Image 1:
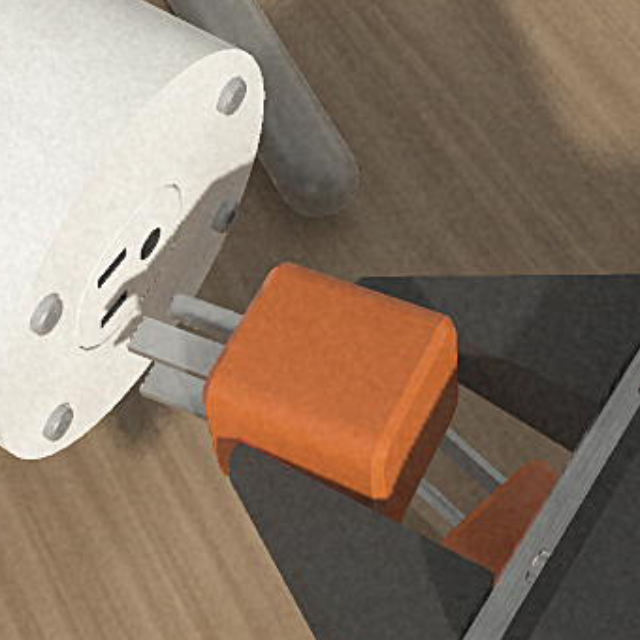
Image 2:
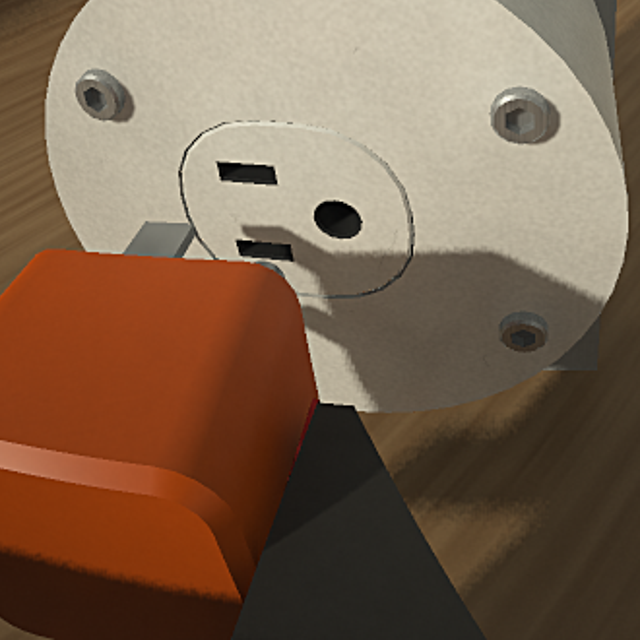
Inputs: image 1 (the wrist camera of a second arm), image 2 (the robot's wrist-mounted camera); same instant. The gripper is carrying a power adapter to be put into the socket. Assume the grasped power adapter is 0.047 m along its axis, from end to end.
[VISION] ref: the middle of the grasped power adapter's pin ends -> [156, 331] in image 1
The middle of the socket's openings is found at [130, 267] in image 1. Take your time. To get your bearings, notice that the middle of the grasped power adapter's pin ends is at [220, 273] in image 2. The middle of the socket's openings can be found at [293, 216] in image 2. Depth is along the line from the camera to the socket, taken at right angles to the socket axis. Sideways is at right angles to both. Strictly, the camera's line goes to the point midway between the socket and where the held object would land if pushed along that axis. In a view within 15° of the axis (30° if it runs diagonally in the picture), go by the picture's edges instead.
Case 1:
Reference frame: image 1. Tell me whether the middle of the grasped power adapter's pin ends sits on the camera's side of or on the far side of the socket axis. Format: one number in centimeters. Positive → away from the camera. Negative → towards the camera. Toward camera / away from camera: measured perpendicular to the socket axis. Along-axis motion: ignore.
-0.16
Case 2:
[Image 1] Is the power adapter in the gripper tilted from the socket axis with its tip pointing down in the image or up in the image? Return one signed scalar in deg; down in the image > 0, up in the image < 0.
9
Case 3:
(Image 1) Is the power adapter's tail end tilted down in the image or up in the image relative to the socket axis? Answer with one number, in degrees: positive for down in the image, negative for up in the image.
-9
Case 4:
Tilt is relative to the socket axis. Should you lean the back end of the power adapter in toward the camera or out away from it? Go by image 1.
away
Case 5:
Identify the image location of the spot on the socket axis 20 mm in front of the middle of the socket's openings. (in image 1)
[230, 325]
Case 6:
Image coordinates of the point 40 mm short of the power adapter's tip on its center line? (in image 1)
[381, 416]
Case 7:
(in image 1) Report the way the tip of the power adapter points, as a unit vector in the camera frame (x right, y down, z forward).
[-0.84, -0.28, 0.47]
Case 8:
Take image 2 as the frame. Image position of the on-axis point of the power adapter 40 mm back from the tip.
[106, 519]
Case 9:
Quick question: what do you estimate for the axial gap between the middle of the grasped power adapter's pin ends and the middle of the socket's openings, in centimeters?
1.00 cm
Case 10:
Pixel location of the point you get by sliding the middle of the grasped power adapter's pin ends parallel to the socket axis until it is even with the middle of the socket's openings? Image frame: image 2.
[245, 222]
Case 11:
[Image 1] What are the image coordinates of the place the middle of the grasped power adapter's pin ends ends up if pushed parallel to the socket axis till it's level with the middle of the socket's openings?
[107, 302]
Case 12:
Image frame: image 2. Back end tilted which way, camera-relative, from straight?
Toward the camera.
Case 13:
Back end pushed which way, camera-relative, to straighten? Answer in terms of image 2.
Away from the camera.
